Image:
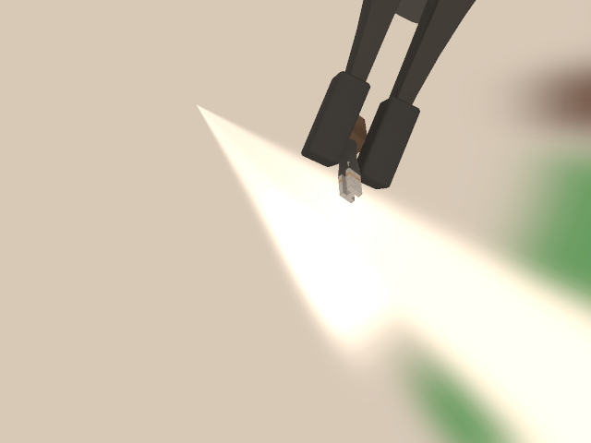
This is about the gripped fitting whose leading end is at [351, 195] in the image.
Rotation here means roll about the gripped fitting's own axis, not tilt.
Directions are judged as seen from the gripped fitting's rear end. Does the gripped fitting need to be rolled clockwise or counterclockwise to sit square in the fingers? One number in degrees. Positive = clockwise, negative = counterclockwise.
15.0
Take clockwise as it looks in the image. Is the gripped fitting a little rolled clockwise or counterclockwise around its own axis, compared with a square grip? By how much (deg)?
clockwise, 15.0 degrees
